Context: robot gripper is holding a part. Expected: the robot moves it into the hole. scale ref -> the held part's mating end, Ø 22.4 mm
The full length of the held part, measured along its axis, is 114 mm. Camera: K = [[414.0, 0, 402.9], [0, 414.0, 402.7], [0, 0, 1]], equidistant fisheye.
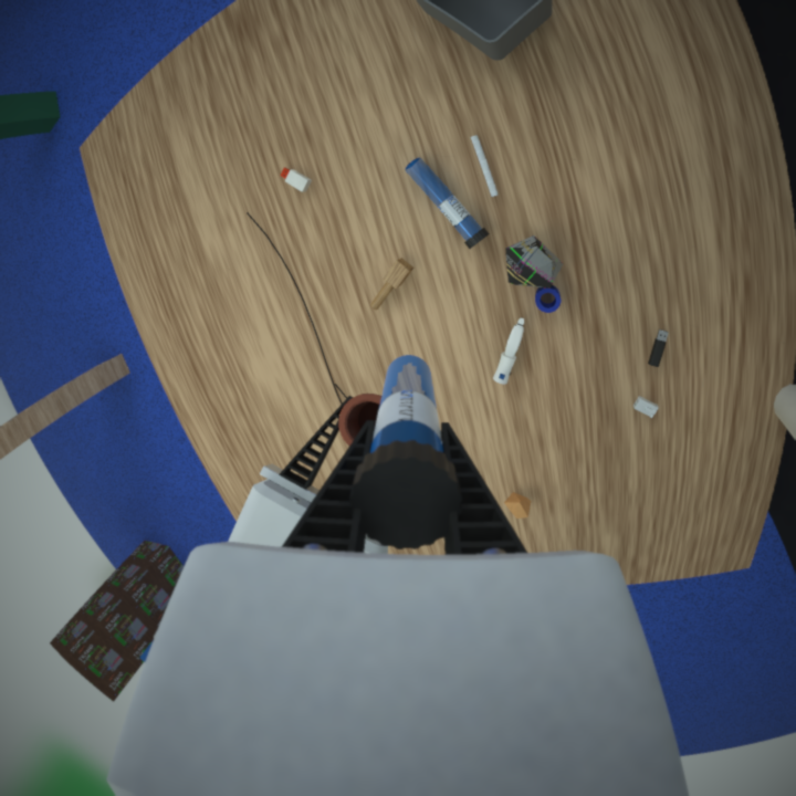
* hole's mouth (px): (368, 423)
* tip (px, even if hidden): (408, 376)
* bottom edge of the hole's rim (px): (368, 445)
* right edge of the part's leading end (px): (428, 376)
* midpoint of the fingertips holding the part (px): (407, 437)
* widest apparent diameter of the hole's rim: 44 px
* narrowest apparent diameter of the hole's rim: 44 px
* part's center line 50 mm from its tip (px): (407, 412)
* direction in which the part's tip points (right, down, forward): [0.02, -0.34, 0.94]
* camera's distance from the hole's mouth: 21.9 cm
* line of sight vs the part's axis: 16.3°

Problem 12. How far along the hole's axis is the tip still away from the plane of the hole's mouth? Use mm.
Can't tell exactly when looking along the axis: about 7 to 30 mm. A look from the side would settle it.
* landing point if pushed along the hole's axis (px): (408, 377)
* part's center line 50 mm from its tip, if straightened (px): (409, 367)

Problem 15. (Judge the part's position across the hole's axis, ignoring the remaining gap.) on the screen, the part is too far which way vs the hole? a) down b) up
b

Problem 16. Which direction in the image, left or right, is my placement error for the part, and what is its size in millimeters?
Right, 21.2 mm

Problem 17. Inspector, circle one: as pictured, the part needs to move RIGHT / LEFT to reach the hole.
Left

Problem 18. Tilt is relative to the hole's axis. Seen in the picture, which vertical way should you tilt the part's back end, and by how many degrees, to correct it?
Up, 19.9°
